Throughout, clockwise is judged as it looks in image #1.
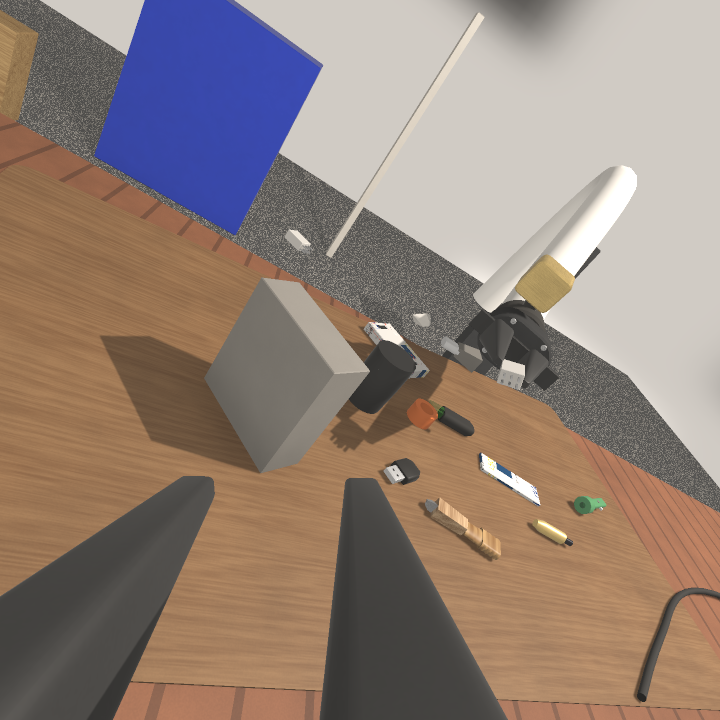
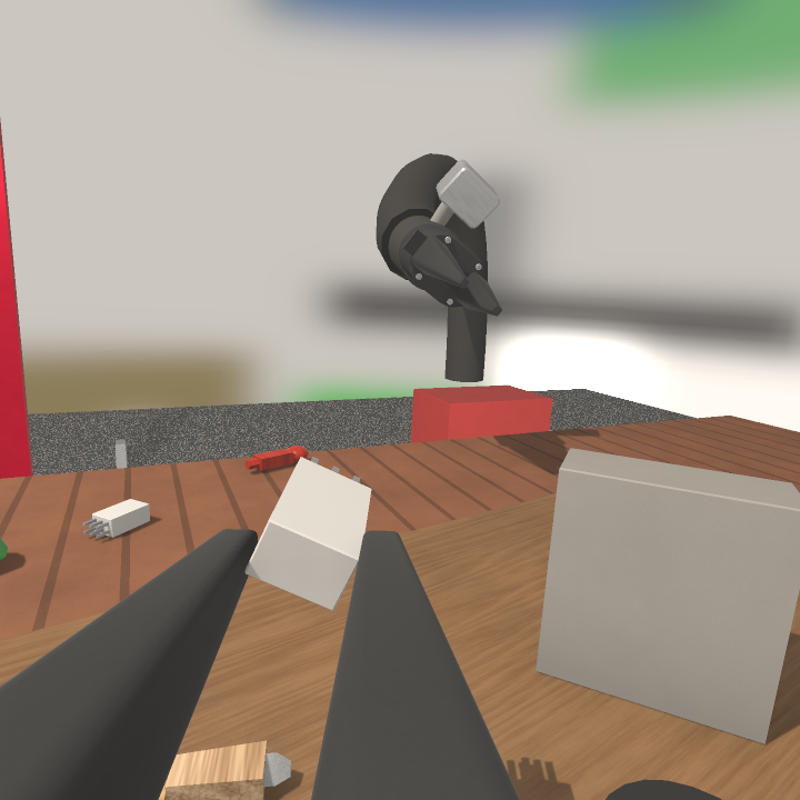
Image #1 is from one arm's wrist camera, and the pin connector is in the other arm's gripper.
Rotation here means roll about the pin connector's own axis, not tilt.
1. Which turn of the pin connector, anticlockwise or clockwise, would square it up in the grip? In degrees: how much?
26 deg clockwise

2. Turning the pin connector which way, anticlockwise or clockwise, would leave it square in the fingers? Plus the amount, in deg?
26 deg clockwise
